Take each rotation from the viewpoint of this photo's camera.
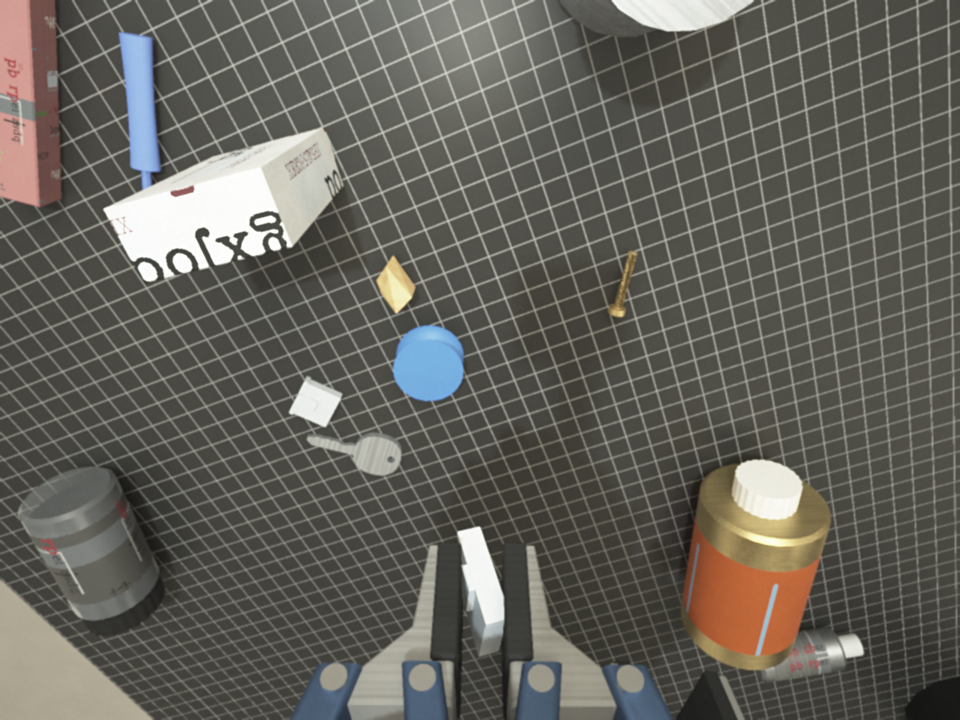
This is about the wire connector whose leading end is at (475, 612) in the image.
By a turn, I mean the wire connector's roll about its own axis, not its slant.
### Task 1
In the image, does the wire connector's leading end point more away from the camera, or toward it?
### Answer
away

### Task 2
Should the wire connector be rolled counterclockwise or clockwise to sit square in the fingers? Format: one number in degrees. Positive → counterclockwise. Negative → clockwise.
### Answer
-17

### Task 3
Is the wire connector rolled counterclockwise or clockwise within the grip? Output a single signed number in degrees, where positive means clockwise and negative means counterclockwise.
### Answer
-17
